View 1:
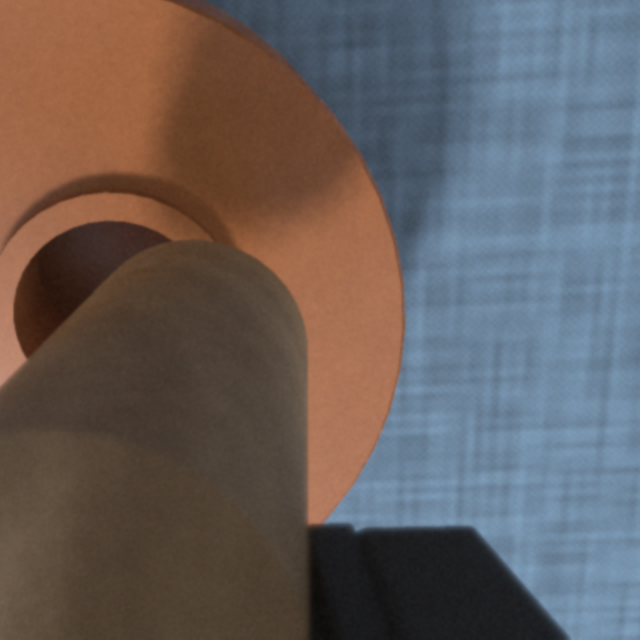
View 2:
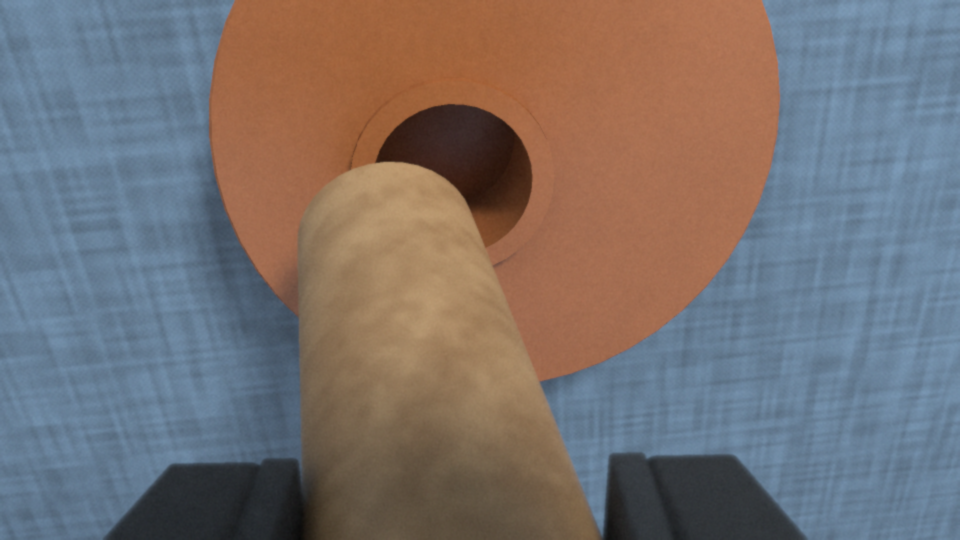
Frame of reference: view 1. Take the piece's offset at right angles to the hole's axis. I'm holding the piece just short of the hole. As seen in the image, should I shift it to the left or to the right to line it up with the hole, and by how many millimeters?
To the left, 7.9 mm
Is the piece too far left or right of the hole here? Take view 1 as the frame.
right
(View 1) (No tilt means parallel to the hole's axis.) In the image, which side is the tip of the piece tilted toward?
Right
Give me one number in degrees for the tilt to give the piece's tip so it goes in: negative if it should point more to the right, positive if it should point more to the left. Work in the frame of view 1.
+7°
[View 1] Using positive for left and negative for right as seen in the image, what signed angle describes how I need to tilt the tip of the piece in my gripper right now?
7°
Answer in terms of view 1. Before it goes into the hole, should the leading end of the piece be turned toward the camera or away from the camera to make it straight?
toward
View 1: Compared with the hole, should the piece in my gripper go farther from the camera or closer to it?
It should go farther from the camera.
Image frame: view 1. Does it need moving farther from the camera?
Yes.
